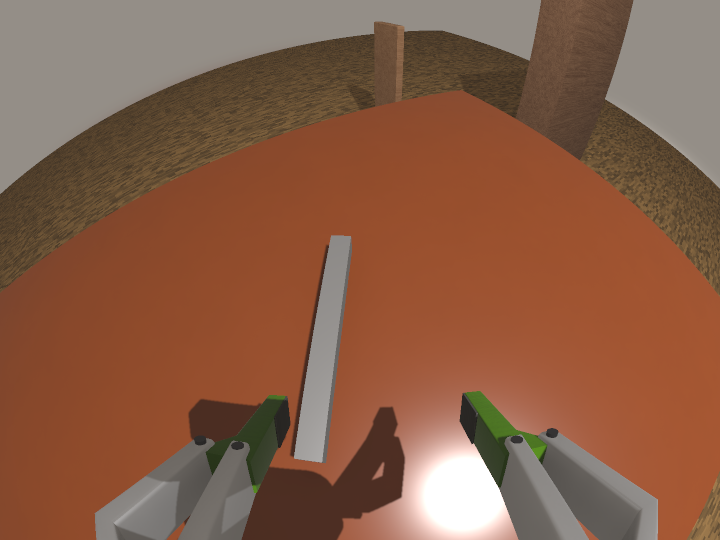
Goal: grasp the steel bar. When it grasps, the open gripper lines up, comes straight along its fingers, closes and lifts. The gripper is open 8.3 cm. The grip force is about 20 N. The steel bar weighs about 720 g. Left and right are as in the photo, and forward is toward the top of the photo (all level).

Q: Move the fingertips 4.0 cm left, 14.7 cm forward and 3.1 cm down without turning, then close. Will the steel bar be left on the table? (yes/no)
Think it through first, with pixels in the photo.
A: Open fingertips: (271, 232) and (372, 229)
Their height above the table: 7.2 cm
Way in: clear.
Between the pads: nothing. They close 5.9 cm short of it.
Answer: yes
